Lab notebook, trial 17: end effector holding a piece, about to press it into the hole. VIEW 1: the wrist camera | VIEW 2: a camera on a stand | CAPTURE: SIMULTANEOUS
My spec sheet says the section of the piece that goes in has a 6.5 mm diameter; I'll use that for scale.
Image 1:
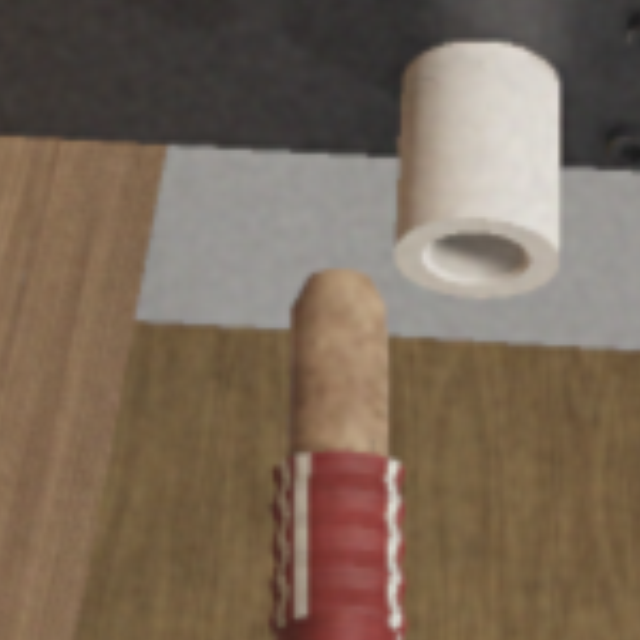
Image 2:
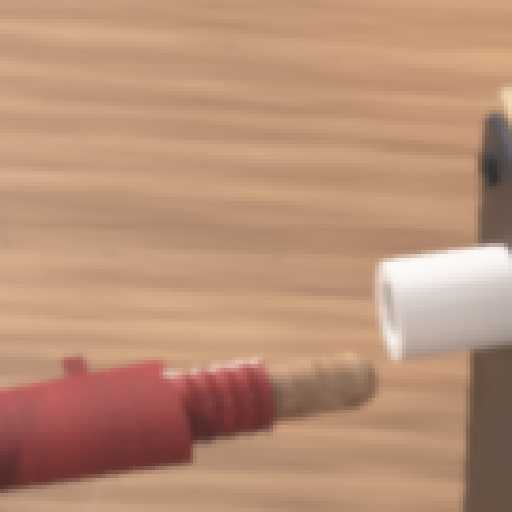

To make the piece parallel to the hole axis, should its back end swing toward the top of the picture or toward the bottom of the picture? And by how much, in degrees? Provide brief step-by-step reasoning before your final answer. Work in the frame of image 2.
Tip at (371, 377)
30 mm back along its center line: (118, 420)
If it were straight, that would be at (113, 417)
The difference has a component of 4.5 px toward the bottom of the picture
At about 8.89 px/mm, that's 4.5 / 8.89 = 0.5 mm
Its back end leans asin(0.5 / 30) = 1° that way, so its tip points toward the top of the picture
=> Up, 1°
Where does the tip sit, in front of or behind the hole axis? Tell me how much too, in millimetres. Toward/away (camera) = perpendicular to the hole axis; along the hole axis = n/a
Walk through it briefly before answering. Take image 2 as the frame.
Image 2: tip at (371, 377), hole at (389, 312)
Image 1: tip at (338, 281), hole at (476, 258)
Let g be the gap along the axis, d the offset away from image 2's camera, and s the offset downward in image 2
s ≈ 7.1 mm
In image 2 it looks 3.1 mm out along the axis: 0.98 g + 0.19 d = 3.1
In image 1 it looks -9.3 mm across the axis (right is positive): -0.66 d - 0.75 s = -9.3
Solving: g = 2.0 mm, d = 6.0 mm
=> Behind, 6.0 mm
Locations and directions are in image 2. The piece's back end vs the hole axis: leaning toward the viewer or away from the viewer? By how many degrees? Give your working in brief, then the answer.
If it were straight, the piece would be seen about 79° from end-on
It's seen about 73° from end-on
Its back end leans 79 - 73 = 6° toward the viewer, so its tip points away from the viewer
=> Toward, 6°
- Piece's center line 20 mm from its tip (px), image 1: (338, 585)
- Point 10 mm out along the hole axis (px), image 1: (473, 397)
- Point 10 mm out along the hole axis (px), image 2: (303, 325)
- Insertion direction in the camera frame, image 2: [0.97, -0.15, 0.22]
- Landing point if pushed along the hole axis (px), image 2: (388, 375)
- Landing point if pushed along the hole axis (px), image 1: (340, 254)
